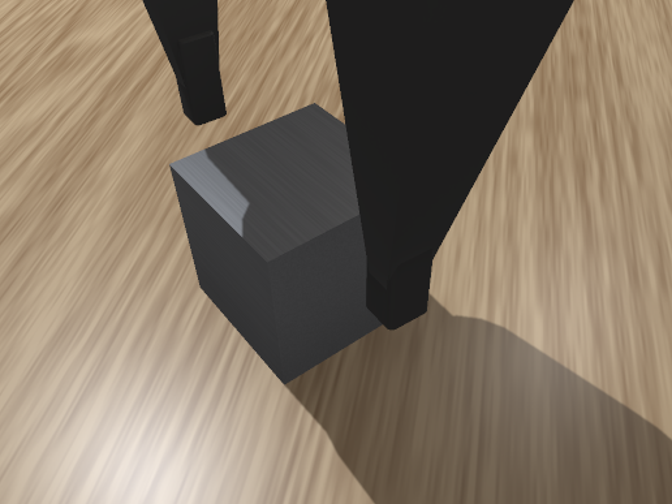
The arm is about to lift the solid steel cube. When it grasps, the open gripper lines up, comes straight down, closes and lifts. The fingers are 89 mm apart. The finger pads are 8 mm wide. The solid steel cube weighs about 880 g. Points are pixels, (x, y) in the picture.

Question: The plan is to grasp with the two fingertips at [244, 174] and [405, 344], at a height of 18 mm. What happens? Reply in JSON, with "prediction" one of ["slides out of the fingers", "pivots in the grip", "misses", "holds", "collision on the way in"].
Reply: {"prediction": "holds"}
